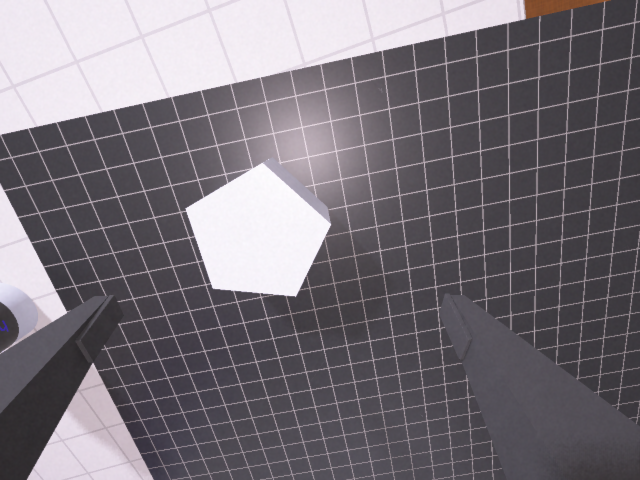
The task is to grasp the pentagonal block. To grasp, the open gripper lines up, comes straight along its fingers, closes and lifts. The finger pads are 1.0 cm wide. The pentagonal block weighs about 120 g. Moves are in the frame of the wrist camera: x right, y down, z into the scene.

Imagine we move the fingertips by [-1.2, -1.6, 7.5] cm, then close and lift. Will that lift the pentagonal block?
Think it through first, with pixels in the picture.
Open fingertips: [180, 250] and [371, 250]
Their height above the table: 2.1 cm
Way in: clear.
The fingers overlap it by 2.1 cm from their tips.
Width at the pads: 5.6 cm
Once gripped, the pads press on it about 20° from head-on.
Weight: about 120 g
Center of mass: [263, 227]
The pads can hold that.
Answer: Yes
